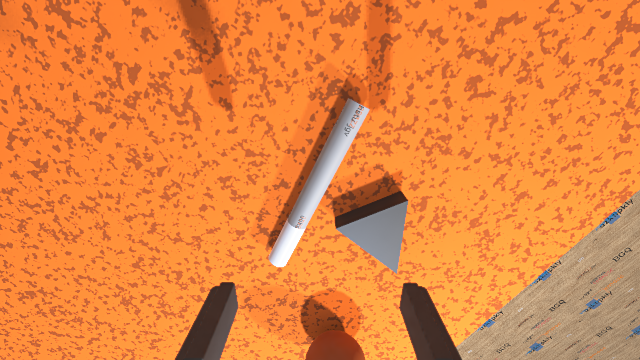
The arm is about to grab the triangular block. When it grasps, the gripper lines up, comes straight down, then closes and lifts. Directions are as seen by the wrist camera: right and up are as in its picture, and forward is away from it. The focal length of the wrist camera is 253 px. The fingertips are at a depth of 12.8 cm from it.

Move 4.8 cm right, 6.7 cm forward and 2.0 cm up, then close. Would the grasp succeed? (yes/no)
yes

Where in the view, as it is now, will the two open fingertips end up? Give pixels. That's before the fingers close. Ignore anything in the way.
[328, 229] and [435, 229]

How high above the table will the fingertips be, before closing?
1.3 cm

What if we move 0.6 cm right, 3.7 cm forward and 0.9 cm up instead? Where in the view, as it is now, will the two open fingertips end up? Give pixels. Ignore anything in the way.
[265, 256] and [391, 256]

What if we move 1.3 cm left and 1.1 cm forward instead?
[219, 285] and [369, 286]
